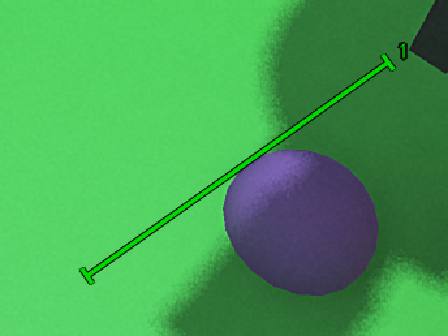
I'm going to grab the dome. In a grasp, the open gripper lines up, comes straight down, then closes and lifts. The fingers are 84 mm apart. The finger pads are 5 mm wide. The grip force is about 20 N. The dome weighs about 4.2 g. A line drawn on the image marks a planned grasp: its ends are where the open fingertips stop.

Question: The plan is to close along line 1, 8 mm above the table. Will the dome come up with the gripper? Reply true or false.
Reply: false
